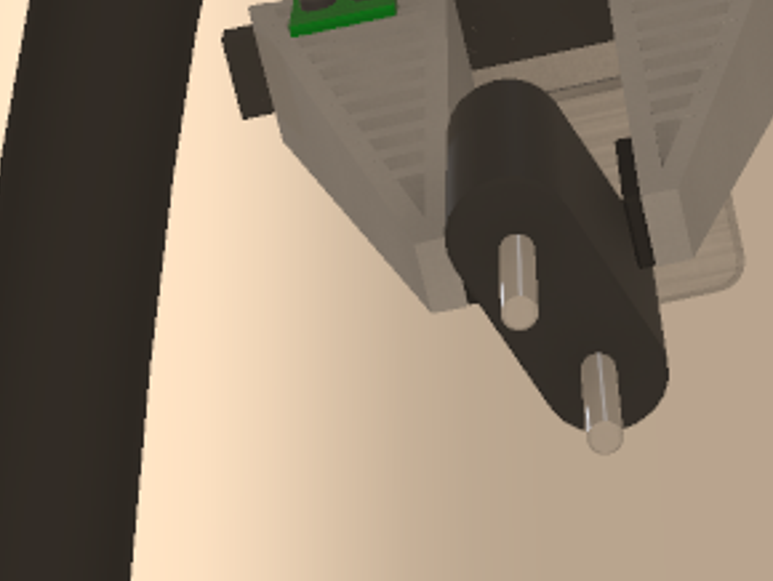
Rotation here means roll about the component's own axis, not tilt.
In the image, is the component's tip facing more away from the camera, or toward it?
toward
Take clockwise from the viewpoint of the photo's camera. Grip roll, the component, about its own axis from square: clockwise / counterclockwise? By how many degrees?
20° counterclockwise
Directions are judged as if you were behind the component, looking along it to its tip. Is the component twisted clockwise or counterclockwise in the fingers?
clockwise
